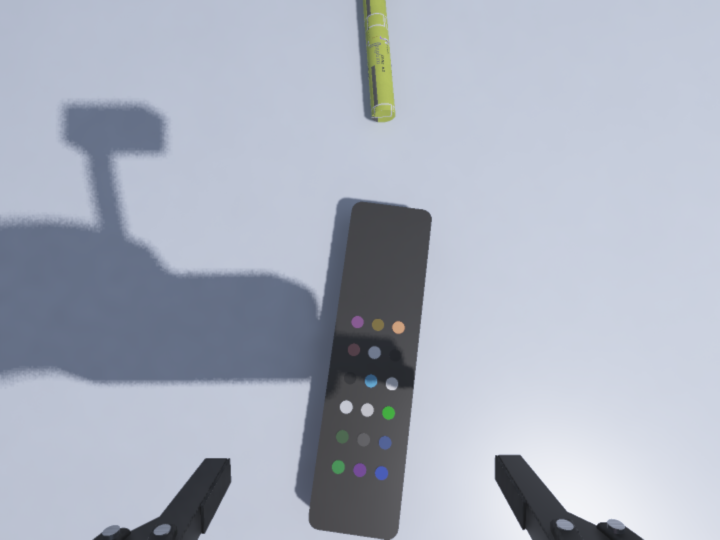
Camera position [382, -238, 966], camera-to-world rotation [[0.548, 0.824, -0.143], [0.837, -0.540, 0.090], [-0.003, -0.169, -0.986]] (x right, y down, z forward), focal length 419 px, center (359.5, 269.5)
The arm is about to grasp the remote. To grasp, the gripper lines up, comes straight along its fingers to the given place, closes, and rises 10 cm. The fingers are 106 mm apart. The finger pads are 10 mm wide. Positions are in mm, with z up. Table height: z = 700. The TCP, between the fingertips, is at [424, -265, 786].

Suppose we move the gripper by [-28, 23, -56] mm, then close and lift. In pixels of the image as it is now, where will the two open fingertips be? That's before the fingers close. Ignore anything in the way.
[273, 369] and [466, 367]

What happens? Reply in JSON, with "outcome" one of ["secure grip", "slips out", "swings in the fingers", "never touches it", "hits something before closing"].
{"outcome": "never touches it"}

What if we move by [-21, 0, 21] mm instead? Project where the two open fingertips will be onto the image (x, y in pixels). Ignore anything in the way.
[183, 434] and [477, 430]

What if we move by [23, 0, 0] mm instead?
[260, 521] and [528, 517]
